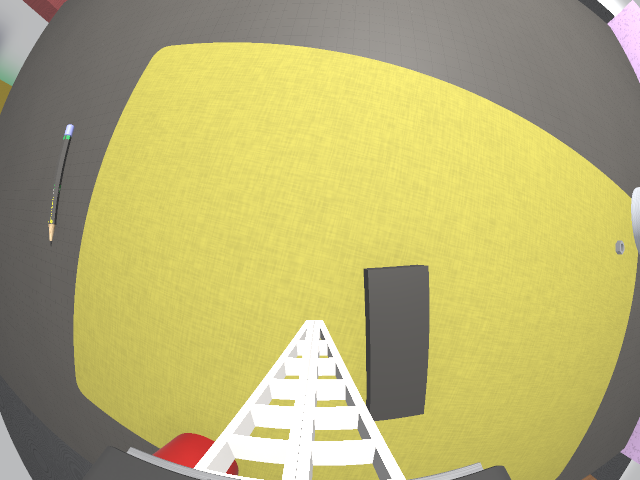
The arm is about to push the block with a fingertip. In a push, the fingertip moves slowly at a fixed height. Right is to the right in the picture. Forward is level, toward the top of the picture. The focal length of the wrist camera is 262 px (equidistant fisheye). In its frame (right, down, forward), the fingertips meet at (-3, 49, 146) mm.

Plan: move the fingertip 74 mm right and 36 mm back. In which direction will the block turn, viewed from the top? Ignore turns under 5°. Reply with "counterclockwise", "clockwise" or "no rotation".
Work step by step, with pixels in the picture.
The push goes from (314, 324) to (431, 374).
In the picture, it goes mostly right.
The center of mass is at (396, 345).
The push's line passes below the center of mass.
Pushing right, below the center of mass, turns it counterclockwise.
Answer: counterclockwise
